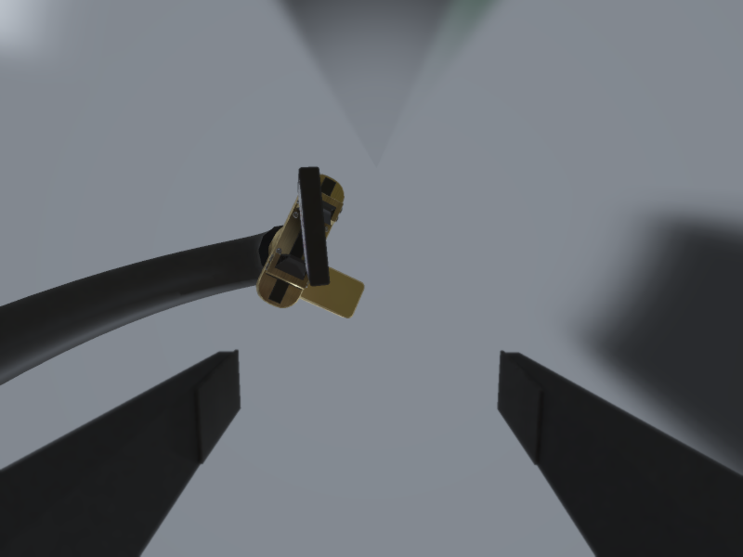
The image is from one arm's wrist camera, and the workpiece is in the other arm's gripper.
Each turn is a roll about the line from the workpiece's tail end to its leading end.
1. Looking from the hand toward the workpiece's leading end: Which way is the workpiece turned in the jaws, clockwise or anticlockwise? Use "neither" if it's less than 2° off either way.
Clockwise

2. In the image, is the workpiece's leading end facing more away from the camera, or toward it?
Toward

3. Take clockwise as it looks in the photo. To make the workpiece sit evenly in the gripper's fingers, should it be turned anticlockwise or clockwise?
Clockwise
